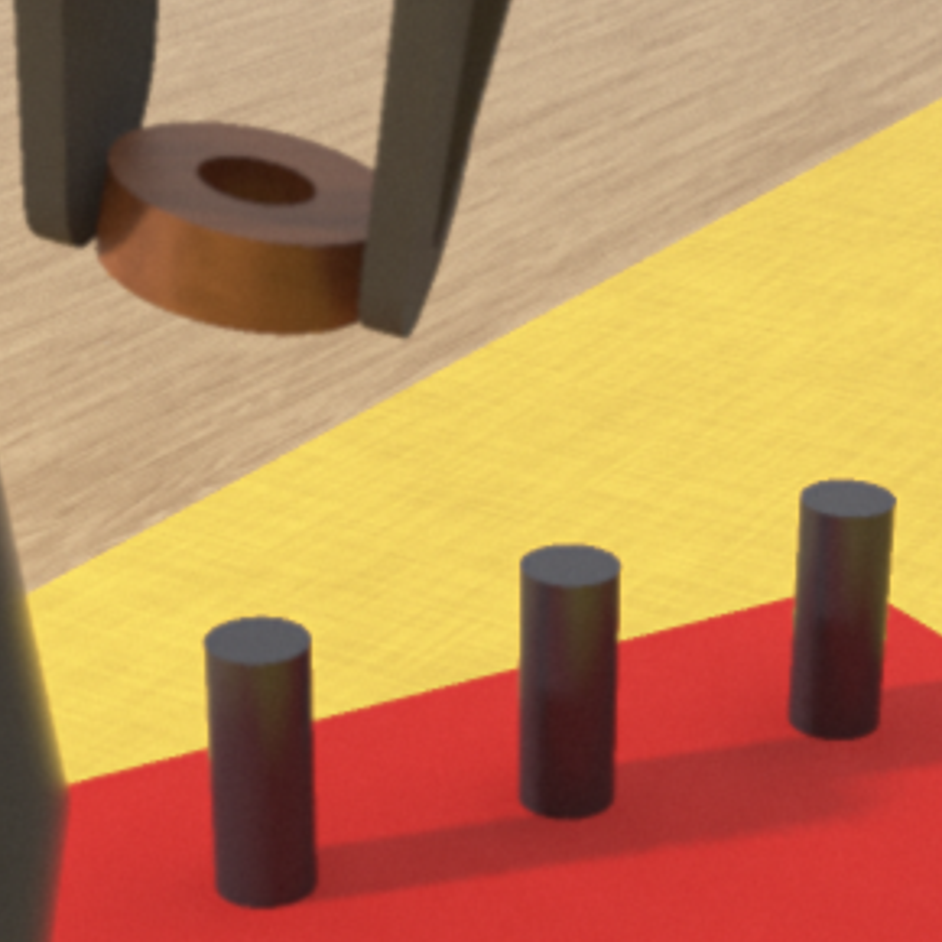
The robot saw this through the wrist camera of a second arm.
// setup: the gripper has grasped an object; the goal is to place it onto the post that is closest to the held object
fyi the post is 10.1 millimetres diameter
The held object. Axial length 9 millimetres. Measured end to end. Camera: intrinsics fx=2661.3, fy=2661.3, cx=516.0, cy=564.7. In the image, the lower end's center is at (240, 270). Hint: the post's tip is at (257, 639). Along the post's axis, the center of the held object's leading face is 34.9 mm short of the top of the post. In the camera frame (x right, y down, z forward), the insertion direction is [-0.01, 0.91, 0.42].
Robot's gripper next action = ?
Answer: Swing the object's upper end 11.3° left and 5.9° to the far side, pivoting on its lower end. Move the object 4.0 mm to the near side. Then push it straight on.
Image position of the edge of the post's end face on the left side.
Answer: (203, 641)
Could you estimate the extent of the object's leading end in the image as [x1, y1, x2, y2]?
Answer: [94, 209, 382, 337]
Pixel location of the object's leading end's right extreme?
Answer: (382, 292)
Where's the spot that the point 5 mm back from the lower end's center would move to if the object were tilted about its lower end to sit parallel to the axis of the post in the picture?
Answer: (238, 216)
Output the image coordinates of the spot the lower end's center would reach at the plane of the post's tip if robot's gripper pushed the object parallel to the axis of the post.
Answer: (253, 621)
